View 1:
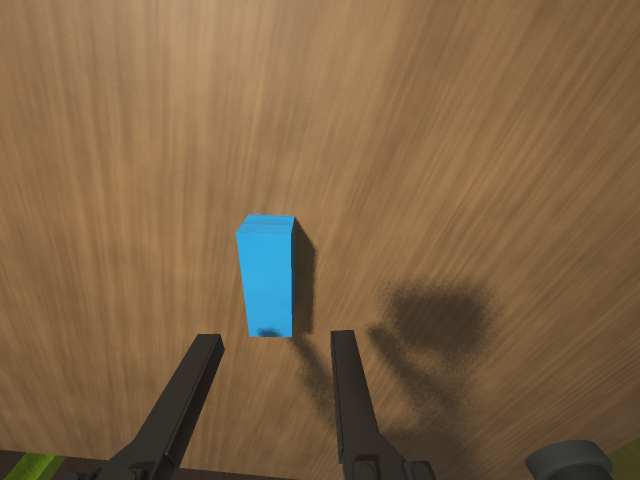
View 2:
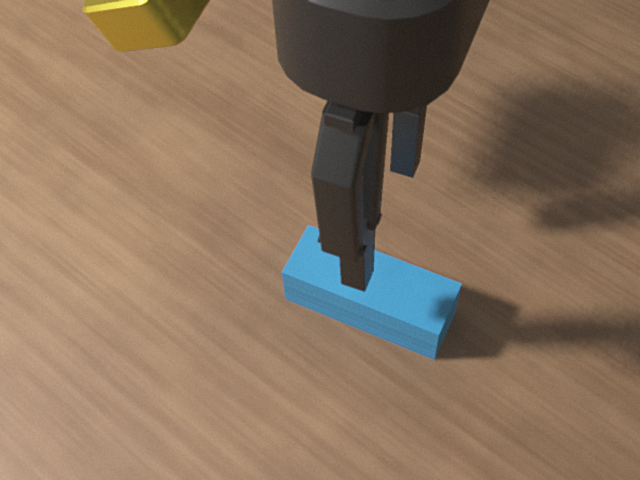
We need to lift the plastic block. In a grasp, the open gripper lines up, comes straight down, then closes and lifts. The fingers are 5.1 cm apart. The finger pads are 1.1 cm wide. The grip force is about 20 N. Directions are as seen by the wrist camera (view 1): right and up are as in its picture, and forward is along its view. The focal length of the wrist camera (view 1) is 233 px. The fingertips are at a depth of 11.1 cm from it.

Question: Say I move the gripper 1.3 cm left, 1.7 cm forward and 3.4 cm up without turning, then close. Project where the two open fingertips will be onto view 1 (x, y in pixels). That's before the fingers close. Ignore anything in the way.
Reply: [213, 266] and [306, 264]

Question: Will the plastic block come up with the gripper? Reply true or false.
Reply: false

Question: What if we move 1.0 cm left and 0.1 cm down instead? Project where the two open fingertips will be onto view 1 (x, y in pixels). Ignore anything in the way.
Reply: [202, 343] and [309, 340]

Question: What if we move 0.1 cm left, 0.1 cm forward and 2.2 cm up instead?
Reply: [222, 295] and [328, 292]

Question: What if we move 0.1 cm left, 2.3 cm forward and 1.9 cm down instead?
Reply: [238, 357] and [327, 354]
